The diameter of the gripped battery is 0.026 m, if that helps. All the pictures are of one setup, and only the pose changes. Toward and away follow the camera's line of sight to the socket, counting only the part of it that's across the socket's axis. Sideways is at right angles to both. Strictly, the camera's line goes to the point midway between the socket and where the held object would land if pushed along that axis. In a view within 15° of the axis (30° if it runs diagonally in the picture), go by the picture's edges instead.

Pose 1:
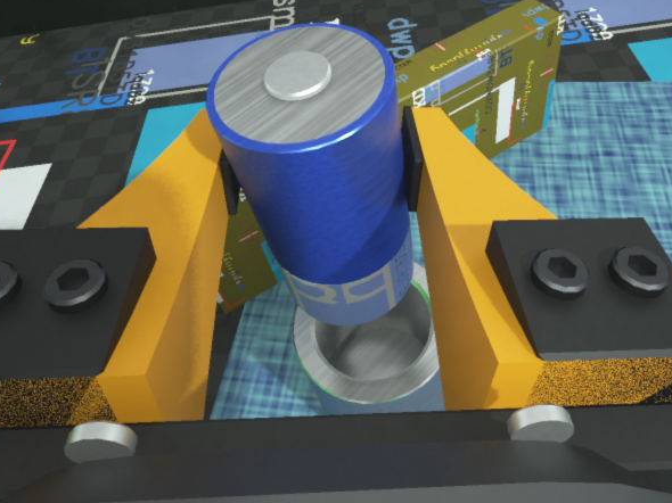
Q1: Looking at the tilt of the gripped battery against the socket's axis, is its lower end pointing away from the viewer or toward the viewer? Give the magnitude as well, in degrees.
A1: 2 degrees away
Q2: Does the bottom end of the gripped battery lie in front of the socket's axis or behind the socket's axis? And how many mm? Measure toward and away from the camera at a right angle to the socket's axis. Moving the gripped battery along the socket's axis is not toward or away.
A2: 3.0 mm in front
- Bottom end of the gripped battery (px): (349, 265)
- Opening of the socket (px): (371, 319)
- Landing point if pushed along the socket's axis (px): (367, 332)
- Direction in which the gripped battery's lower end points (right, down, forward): [0.13, 0.65, 0.74]
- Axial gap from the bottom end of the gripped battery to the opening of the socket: 30.4 mm

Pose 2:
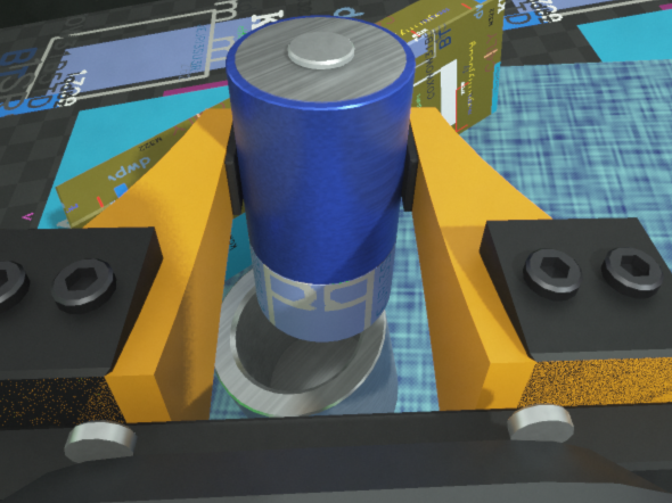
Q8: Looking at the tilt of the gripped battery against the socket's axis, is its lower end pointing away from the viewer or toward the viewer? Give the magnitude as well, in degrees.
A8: 4 degrees toward
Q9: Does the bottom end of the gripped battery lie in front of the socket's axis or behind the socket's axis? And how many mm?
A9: 5.1 mm in front
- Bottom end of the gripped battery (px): (324, 283)
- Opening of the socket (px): (297, 323)
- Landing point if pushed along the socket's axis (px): (338, 328)
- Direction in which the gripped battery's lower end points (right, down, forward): [-0.03, 0.78, 0.63]
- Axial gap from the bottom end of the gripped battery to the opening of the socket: 19.3 mm
